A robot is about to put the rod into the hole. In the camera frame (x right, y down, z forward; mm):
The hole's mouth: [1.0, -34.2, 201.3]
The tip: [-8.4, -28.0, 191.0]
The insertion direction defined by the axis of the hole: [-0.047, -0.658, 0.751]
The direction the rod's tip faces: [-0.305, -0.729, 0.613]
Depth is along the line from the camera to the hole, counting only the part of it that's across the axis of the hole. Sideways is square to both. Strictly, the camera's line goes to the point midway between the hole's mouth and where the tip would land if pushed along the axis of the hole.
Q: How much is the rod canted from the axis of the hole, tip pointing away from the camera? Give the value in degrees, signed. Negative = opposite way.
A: -9
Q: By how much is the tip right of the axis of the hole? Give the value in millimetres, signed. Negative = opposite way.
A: -9.8
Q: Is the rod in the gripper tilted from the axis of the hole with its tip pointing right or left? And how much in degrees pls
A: 15° left
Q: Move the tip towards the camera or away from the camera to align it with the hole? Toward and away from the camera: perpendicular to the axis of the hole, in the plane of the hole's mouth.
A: Away
